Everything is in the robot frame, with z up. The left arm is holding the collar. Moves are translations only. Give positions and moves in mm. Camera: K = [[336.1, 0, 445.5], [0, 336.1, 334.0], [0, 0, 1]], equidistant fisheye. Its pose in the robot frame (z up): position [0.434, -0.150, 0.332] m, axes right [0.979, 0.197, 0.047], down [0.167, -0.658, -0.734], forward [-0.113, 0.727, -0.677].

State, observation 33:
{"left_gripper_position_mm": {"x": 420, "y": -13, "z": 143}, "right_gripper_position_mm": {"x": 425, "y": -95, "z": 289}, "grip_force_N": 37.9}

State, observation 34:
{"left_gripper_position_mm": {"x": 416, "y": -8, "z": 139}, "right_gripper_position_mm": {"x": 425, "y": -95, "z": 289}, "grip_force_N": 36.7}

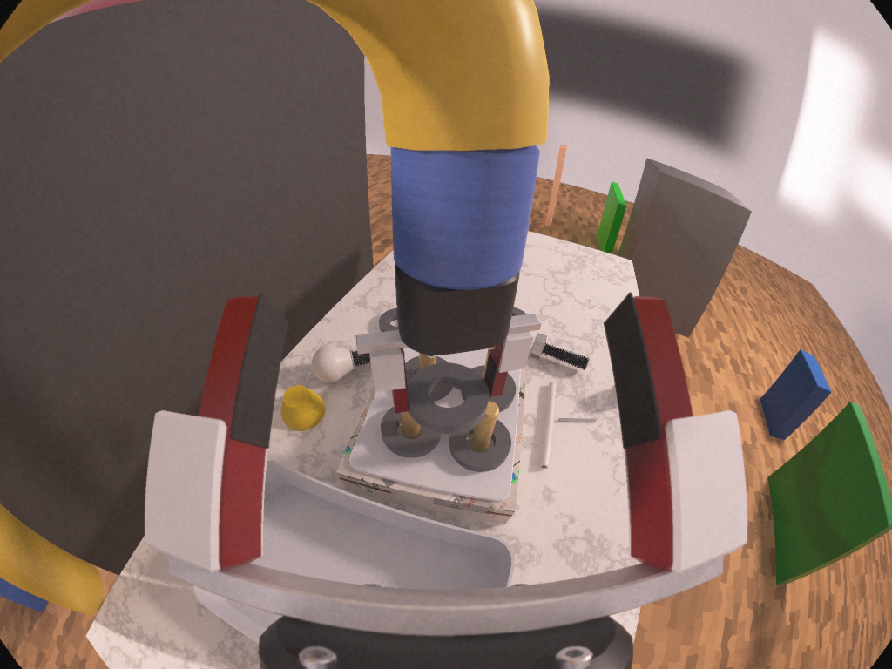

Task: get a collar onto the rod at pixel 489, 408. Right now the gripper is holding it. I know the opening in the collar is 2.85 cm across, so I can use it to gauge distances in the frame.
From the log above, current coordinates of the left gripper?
{"x": 416, "y": -8, "z": 139}
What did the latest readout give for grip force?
36.7 N
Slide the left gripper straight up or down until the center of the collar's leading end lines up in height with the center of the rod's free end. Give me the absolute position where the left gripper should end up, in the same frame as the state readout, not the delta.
{"x": 416, "y": -8, "z": 114}
